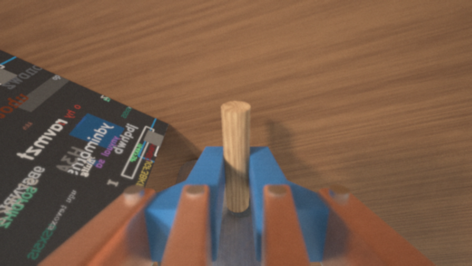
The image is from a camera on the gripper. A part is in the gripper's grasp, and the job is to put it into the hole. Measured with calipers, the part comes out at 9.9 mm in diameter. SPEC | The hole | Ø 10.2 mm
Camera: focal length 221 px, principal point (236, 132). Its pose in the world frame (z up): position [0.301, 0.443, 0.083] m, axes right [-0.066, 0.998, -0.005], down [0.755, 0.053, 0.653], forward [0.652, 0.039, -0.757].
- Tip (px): (237, 203)
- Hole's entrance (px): (241, 206)
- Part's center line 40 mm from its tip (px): (236, 123)
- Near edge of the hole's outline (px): (240, 216)
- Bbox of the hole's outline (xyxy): [230, 196, 252, 216]
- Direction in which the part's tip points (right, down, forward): [0.02, 0.86, 0.51]
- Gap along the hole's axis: 3 mm
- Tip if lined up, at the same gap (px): (242, 202)
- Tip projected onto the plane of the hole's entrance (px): (237, 206)
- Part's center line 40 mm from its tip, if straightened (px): (246, 136)
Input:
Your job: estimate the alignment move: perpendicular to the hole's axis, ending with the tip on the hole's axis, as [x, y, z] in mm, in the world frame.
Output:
[0.0, 2.1, -0.5]
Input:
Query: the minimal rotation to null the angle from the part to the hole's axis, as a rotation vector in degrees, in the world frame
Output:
[0, 10, -5]
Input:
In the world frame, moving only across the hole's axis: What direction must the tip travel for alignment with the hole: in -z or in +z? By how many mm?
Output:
0 mm
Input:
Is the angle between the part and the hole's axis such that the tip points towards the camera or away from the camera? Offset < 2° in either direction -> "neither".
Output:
Towards
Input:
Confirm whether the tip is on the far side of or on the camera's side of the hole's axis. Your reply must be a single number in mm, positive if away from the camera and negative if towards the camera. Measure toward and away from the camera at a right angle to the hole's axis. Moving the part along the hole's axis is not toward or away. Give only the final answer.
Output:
-1
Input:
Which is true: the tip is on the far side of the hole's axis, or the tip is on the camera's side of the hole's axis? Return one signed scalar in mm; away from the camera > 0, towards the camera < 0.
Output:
-1
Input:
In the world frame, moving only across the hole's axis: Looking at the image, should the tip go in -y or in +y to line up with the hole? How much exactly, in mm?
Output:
+y, 2 mm
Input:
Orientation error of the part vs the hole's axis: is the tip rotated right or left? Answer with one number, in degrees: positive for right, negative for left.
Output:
6.1
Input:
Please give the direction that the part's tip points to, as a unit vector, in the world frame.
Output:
[0.98, 0.08, 0.18]
